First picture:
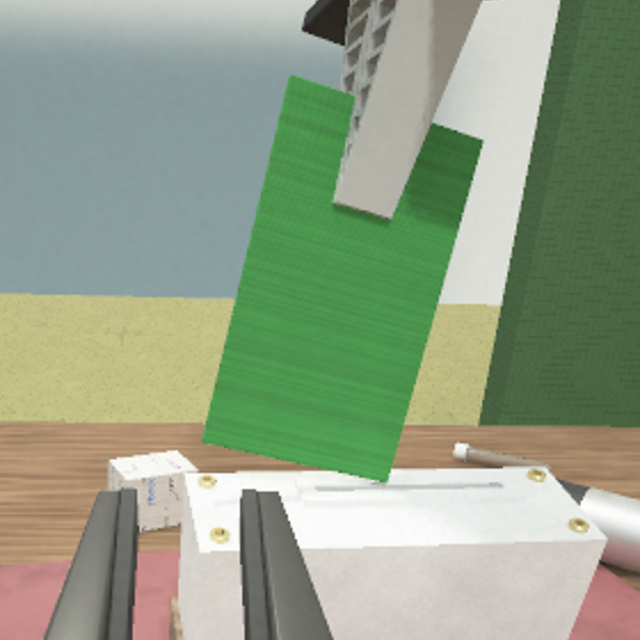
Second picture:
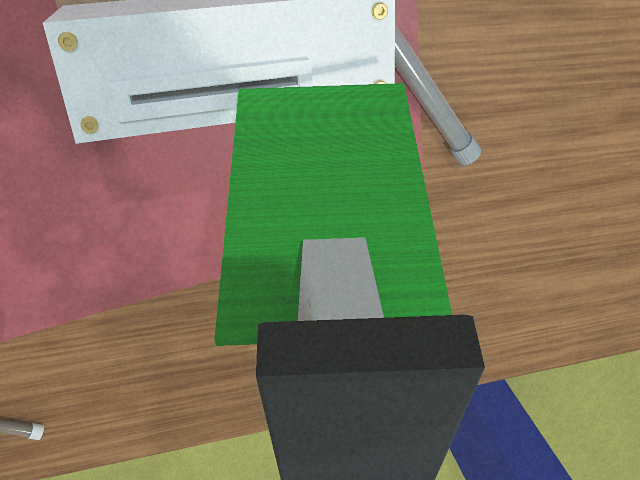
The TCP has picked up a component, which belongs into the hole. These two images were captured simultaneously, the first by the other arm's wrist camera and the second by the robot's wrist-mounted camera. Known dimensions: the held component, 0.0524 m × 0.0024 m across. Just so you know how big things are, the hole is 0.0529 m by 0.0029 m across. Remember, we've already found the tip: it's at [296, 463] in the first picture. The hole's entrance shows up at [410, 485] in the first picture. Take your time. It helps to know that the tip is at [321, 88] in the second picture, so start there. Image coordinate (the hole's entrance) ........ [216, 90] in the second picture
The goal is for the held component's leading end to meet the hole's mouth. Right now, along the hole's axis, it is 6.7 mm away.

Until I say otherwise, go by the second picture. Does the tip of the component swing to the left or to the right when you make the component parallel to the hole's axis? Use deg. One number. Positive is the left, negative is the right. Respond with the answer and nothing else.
12
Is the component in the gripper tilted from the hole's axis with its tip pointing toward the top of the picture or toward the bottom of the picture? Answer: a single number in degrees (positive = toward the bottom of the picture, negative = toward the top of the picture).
-23
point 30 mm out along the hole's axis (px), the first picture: [433, 385]
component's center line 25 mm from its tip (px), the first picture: [320, 369]
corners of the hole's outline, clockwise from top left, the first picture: [315, 484], [500, 481], [504, 486], [317, 490]
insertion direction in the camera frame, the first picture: [-0.06, 0.82, 0.56]
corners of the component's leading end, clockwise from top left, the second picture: [238, 88], [403, 82], [403, 88], [239, 94]
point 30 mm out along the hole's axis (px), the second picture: [228, 116]
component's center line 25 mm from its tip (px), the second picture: [324, 140]
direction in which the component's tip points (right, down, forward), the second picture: [-0.03, -0.77, 0.64]
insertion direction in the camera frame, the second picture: [-0.26, -0.45, 0.85]
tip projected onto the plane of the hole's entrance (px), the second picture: [316, 83]
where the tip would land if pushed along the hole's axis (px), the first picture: [293, 484]
